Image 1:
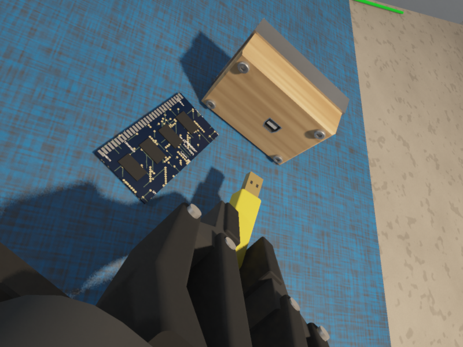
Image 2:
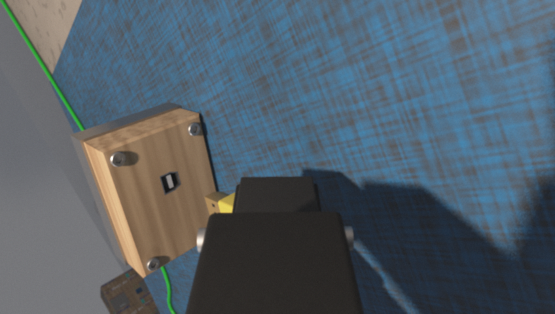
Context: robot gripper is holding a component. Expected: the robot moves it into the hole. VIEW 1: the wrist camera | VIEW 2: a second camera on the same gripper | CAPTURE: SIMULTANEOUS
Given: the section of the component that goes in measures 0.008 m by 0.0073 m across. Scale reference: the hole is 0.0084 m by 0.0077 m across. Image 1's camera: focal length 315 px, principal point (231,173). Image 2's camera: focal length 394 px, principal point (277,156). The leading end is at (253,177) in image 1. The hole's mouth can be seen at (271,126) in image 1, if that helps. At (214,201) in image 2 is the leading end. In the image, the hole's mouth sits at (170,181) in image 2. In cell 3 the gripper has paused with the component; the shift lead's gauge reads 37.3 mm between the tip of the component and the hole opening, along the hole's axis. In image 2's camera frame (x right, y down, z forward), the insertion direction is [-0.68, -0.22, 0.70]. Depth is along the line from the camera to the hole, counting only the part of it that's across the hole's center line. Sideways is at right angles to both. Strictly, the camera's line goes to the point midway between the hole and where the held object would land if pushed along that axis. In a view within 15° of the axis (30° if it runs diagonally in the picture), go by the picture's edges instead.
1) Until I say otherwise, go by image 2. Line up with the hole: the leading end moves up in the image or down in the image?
Down
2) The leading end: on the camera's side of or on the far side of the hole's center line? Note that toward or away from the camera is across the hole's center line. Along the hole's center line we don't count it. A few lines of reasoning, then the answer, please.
Image 2: leading end at (214,201), hole at (170,181)
Image 1: leading end at (253,177), hole at (271,126)
Let g be the gap along the axis, d the offset away from image 2's camera, and s the offset downward in image 2
s ≈ -1.3 mm
In image 2 it looks 17.9 mm out along the axis: 0.55 g + 0.84 d + 0.01 s = 17.9
In image 1 it looks 3.3 mm across the axis (right is positive): -0.94 d - 0.35 s = 3.3
Solving: g = 37.2 mm, d = -3.0 mm
=> Camera's side
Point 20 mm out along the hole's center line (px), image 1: (259,150)
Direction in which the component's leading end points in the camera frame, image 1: [0.30, -0.78, 0.55]
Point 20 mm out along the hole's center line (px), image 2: (194,194)
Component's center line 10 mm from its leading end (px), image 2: (229,208)
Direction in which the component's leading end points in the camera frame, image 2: [-0.64, -0.15, 0.75]
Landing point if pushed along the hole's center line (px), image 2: (167,176)
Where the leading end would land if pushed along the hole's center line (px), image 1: (276,128)
